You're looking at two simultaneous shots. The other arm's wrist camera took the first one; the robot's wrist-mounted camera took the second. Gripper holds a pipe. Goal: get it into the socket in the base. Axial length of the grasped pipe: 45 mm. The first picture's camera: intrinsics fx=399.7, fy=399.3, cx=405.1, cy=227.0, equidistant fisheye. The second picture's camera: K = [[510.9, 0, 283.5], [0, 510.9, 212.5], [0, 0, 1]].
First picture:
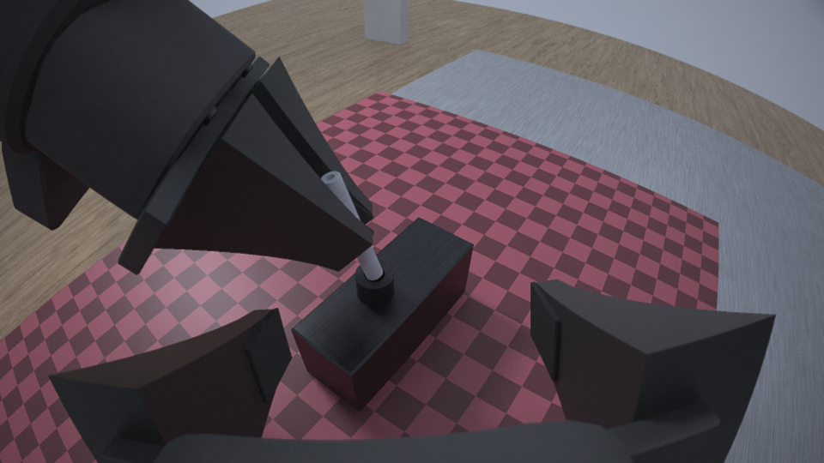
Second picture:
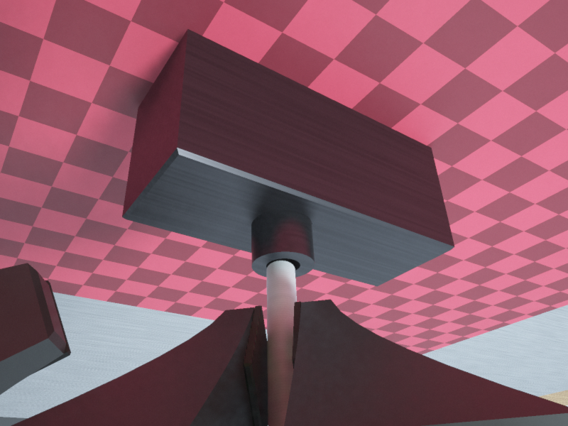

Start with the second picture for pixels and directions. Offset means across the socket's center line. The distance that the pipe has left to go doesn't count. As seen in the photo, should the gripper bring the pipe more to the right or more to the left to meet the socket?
It should bring it more to the right.
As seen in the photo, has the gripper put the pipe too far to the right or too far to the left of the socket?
It has put it too far to the left.
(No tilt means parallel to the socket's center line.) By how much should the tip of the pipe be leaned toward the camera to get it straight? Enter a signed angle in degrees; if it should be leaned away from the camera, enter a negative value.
15°
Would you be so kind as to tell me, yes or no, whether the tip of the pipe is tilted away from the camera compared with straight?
Yes
